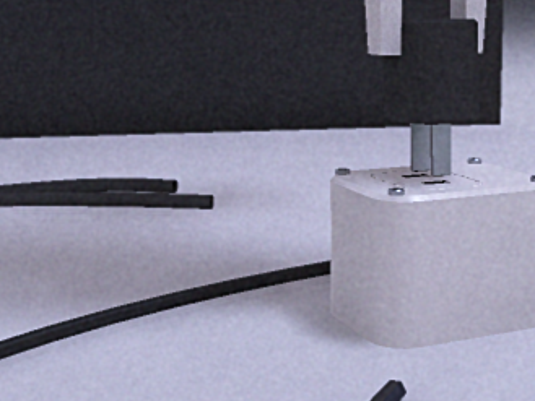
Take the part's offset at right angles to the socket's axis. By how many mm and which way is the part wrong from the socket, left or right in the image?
1.7 mm right
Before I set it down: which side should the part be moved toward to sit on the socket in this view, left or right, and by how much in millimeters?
Left, 1.7 millimeters
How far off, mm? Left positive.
-1.7 mm
